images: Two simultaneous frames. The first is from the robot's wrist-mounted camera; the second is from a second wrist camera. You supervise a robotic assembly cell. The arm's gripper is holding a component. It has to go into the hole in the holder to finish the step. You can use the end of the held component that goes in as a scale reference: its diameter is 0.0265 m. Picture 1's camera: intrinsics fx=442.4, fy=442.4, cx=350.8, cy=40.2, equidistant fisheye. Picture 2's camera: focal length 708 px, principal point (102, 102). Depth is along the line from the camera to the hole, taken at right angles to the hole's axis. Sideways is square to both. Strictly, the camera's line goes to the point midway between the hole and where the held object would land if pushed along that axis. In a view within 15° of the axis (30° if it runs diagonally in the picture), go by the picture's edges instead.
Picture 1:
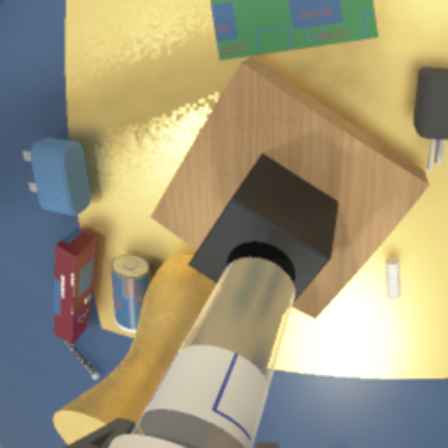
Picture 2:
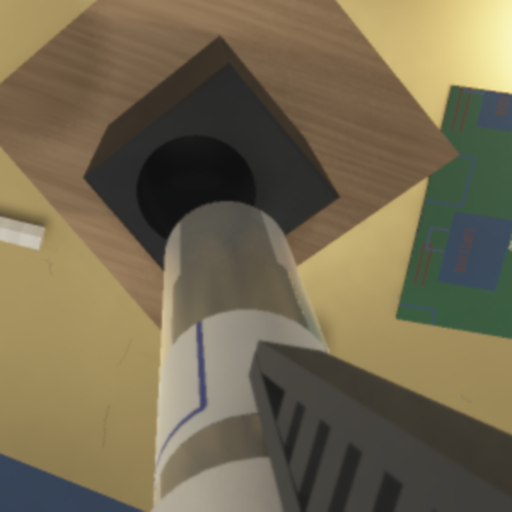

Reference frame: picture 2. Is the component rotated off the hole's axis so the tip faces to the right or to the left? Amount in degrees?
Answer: 1° left

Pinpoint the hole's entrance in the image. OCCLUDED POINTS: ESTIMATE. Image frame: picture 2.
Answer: (195, 192)

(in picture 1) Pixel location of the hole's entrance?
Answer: (260, 270)

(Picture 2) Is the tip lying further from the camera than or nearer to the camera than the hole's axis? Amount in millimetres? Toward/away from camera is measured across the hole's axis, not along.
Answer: 7.4 mm further

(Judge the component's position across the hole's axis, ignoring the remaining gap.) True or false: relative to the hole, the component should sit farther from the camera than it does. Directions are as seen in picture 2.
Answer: False

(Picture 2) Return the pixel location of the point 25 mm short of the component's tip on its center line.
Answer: (235, 315)

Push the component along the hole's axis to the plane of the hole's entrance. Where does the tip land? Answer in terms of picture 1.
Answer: (270, 255)

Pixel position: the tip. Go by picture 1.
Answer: (258, 286)

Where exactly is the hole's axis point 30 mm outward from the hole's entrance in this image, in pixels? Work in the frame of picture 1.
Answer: (243, 315)

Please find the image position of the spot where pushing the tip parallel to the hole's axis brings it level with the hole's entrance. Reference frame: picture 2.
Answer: (222, 219)

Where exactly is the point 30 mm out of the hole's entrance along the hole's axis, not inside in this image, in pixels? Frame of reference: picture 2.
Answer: (196, 241)

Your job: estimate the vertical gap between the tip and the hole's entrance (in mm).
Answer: 22.2

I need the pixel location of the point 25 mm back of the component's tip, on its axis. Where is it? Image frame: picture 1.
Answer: (240, 329)

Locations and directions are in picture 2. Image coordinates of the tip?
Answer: (226, 258)

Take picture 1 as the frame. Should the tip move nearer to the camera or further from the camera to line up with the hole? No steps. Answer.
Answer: further
